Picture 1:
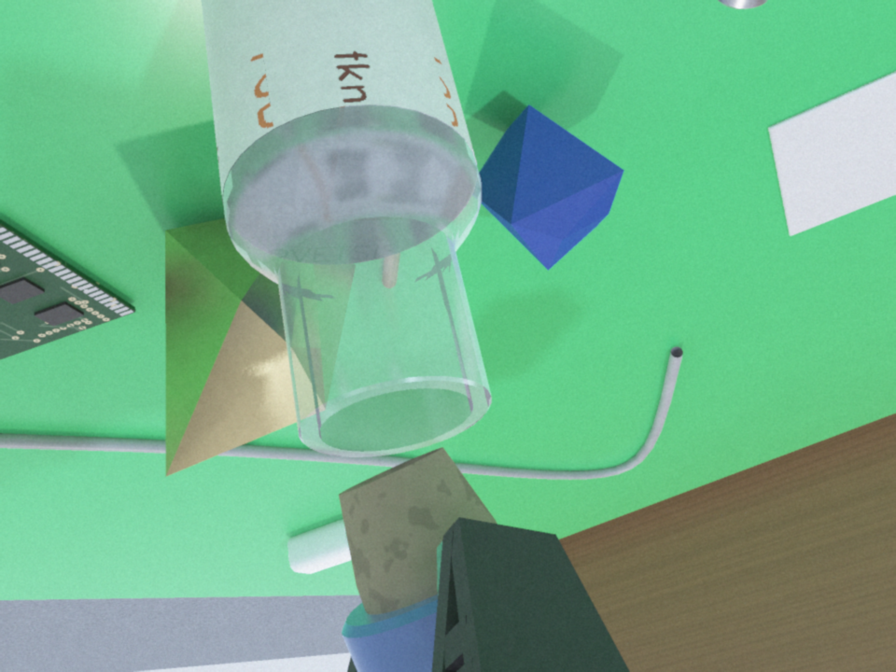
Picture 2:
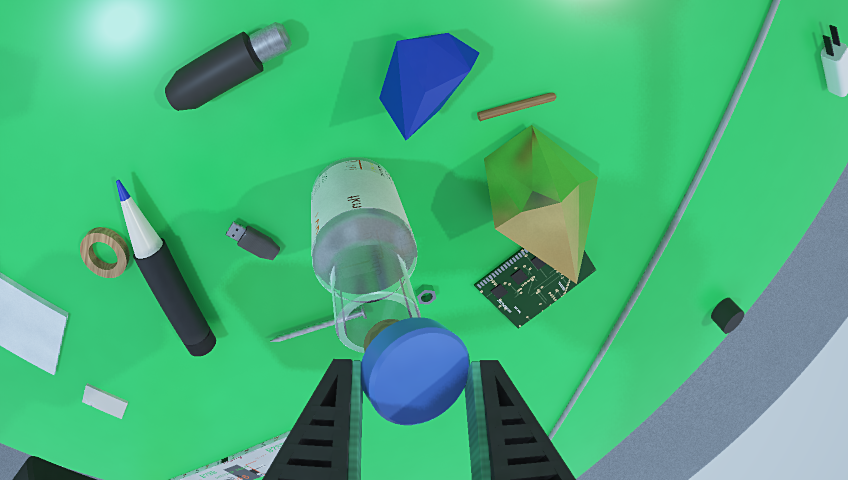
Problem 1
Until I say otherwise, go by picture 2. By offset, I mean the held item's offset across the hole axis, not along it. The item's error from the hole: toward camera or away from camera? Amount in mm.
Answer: Away from camera, 1.5 mm.
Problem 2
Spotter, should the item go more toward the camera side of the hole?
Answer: Yes
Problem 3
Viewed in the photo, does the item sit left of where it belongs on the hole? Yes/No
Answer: No
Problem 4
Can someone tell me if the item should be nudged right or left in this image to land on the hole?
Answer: It should be nudged left.
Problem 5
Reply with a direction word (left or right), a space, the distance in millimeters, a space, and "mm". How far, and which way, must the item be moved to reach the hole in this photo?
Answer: left 1.5 mm
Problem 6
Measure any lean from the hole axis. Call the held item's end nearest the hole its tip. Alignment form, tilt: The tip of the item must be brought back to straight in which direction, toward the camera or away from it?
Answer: The tip must be brought back 18.8° toward the camera.
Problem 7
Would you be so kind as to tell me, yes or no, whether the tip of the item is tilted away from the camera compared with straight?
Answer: Yes
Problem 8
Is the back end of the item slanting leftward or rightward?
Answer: It slants rightward.
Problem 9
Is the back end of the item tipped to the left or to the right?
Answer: right
